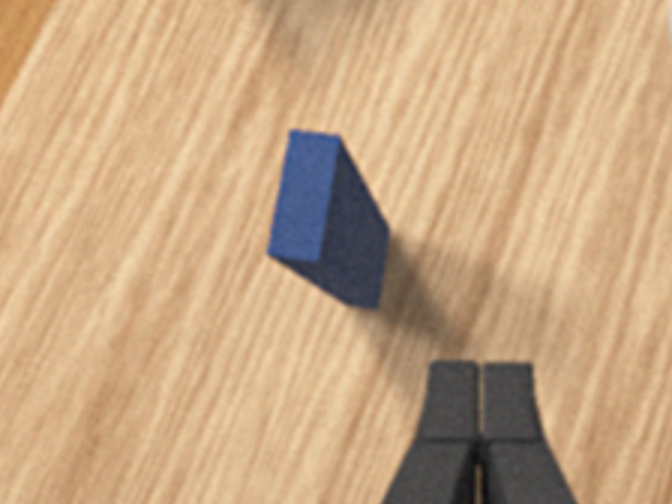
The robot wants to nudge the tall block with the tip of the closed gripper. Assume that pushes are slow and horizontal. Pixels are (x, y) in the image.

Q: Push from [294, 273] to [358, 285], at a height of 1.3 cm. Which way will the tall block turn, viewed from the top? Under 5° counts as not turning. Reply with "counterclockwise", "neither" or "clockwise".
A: counterclockwise
